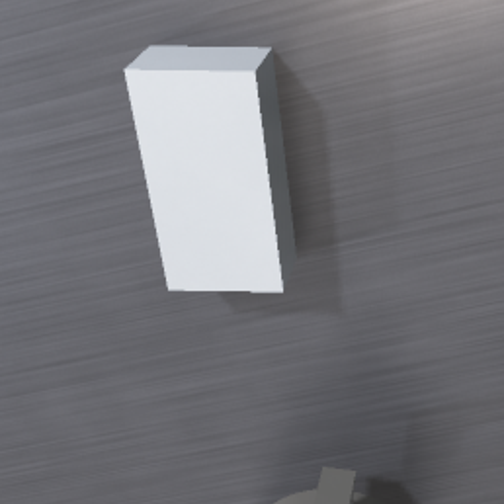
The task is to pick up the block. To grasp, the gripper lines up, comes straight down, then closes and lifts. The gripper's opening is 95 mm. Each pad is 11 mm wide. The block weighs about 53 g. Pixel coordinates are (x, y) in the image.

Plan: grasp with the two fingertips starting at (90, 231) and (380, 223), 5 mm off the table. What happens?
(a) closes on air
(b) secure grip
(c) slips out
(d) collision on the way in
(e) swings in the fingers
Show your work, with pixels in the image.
Way in: clear.
The fingers overlap it by 18 mm from their tips.
Width at the pads: 36 mm
Once gripped, the pads press on it head-on.
Weight: about 53 g
Center of mass: (218, 172), 22 mm horizontally from the middle of where it's gripped
The pads can hold that.
Answer: b
